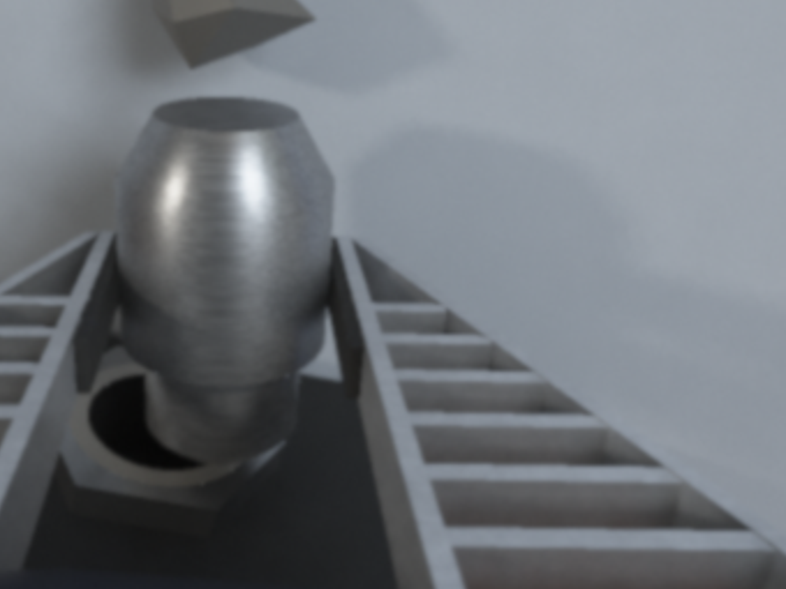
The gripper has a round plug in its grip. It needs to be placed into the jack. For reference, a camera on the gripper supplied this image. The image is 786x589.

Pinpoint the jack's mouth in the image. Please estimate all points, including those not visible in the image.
(162, 419)
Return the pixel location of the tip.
(222, 432)
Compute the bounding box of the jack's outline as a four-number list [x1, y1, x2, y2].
[87, 373, 233, 471]
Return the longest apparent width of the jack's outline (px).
148
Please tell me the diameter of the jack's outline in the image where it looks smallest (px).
95
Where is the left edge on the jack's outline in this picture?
(90, 402)
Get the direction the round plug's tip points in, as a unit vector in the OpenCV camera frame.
[-0.03, 0.93, 0.37]
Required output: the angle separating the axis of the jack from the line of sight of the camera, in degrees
51.1
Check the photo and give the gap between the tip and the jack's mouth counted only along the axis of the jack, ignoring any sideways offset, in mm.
2.5
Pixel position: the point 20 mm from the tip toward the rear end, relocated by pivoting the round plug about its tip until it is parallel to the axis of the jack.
(257, 294)
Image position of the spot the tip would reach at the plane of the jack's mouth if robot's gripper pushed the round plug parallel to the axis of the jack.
(218, 448)
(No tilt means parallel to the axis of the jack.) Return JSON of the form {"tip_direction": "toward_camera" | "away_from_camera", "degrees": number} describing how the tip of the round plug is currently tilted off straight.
{"tip_direction": "toward_camera", "degrees": 3.3}
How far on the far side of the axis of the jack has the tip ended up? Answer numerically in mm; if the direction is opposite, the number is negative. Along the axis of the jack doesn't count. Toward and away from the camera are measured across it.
-3.0
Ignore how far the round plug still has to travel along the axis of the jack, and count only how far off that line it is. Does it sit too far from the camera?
No.
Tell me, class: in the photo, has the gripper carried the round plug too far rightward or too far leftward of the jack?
It has carried it too far rightward.
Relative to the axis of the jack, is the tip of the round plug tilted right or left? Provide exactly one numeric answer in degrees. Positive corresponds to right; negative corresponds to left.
+11.2
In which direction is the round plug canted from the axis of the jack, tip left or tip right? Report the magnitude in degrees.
11.2 degrees right
